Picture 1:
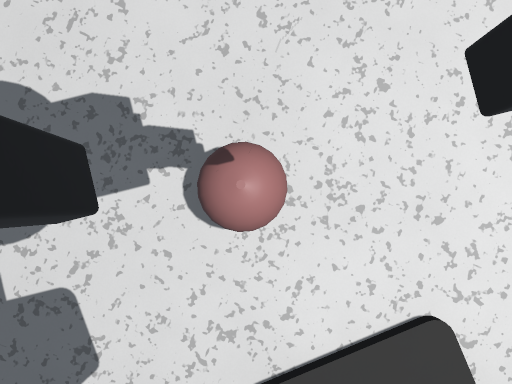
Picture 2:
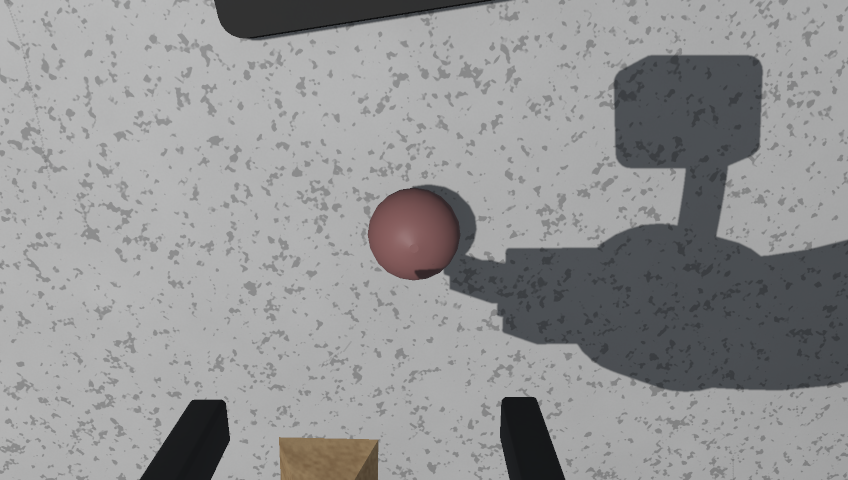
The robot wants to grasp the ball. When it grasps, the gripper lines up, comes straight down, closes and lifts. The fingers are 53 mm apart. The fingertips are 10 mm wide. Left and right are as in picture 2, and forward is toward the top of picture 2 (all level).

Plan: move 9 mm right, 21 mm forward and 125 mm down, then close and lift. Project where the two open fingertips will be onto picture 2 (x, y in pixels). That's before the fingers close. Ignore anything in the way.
[345, 183] and [480, 182]

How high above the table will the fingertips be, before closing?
20 mm

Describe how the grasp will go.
It slips out as the fingers close.

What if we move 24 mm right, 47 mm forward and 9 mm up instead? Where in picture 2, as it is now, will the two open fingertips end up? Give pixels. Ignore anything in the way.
[332, 195] and [670, 194]

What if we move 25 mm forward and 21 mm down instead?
[246, 266] and [491, 264]
